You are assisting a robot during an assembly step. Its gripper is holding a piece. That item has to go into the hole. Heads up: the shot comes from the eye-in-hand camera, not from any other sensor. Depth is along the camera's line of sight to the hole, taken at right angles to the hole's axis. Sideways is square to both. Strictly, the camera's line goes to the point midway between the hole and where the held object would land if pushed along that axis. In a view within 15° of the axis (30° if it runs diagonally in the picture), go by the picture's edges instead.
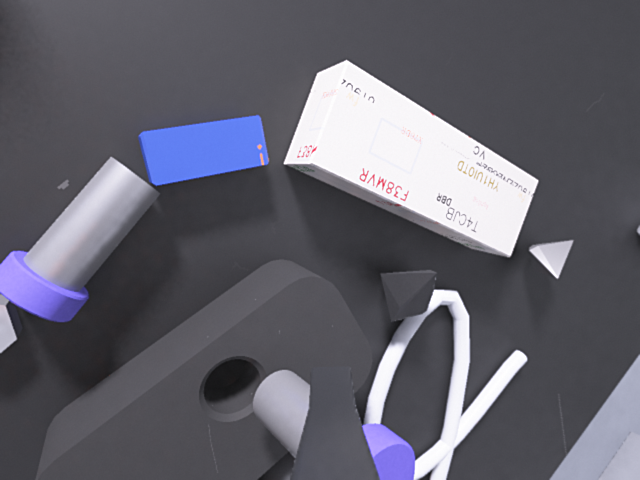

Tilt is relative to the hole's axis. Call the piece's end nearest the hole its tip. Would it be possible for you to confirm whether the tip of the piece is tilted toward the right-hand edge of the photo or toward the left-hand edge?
It is tilted toward the left-hand edge.
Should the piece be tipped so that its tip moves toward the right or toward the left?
Its tip should move toward the right.
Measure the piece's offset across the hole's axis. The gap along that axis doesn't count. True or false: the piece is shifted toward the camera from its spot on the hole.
False
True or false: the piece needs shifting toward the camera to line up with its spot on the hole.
True
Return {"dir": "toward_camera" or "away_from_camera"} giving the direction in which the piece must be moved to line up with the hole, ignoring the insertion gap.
{"dir": "toward_camera"}
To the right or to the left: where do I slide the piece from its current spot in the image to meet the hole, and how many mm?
To the left, 9 mm
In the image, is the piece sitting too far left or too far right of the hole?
Right
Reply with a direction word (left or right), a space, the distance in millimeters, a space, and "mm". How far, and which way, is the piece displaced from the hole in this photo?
right 9 mm
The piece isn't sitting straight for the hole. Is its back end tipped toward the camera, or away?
Away
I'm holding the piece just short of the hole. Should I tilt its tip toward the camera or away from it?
Away from the camera.
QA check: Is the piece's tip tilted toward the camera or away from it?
The tip is tilted 8° toward the camera.
